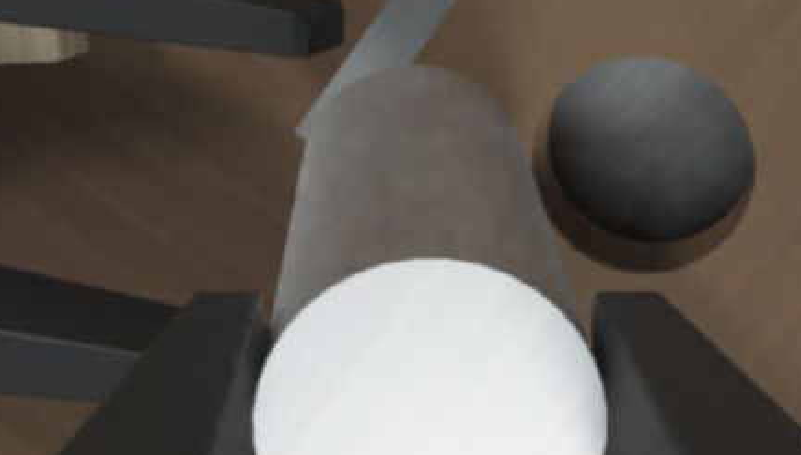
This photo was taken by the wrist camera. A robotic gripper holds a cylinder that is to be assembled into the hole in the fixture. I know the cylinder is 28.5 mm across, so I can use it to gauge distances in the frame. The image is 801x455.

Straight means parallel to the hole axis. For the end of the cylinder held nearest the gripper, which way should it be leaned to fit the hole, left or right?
left
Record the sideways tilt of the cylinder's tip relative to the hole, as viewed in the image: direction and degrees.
Left, 13°
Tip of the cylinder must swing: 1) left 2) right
2
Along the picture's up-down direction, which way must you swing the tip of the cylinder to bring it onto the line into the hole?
Downward
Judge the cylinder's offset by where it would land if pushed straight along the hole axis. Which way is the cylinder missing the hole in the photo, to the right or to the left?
It's missing it to the left.
